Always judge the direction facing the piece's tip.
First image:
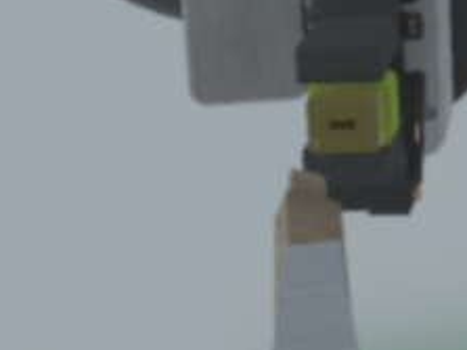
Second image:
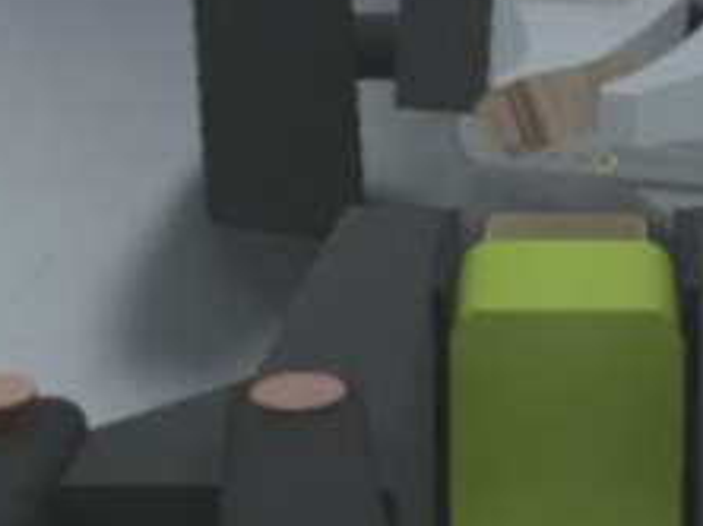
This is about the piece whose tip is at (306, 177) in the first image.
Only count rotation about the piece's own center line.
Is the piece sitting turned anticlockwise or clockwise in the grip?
Anticlockwise
